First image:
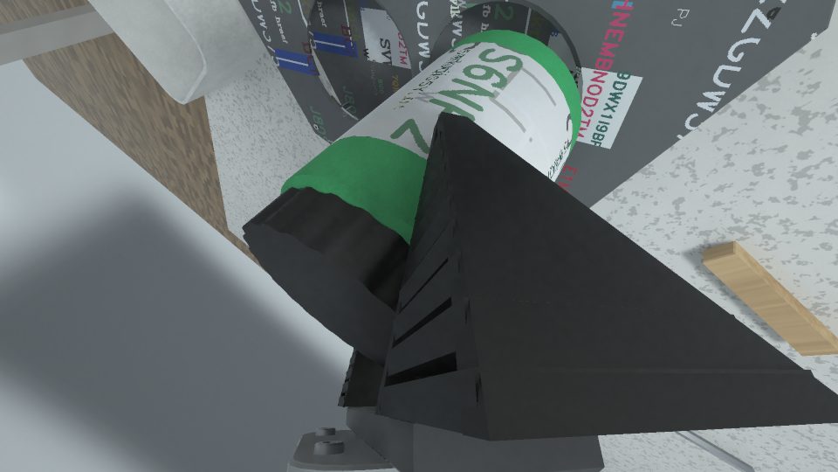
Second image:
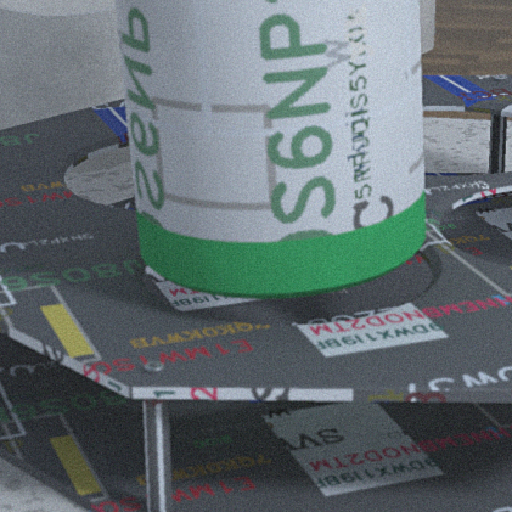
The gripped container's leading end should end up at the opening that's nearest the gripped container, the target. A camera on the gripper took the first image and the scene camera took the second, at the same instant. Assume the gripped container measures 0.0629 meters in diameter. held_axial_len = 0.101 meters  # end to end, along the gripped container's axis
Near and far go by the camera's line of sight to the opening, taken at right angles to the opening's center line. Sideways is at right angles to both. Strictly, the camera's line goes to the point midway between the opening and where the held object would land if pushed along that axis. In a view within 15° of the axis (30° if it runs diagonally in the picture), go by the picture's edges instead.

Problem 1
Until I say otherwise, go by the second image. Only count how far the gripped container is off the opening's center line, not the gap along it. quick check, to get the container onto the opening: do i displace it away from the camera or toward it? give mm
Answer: away from the camera, 7.4 mm
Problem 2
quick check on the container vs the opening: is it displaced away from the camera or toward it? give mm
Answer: toward the camera, 7.4 mm
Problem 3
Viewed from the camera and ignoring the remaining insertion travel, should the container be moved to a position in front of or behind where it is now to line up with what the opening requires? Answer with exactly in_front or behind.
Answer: behind
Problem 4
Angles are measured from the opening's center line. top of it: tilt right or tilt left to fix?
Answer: right
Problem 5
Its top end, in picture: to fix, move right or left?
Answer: right
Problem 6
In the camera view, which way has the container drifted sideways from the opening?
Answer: To the left
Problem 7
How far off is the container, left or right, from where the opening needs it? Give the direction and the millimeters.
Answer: 0.9 mm left
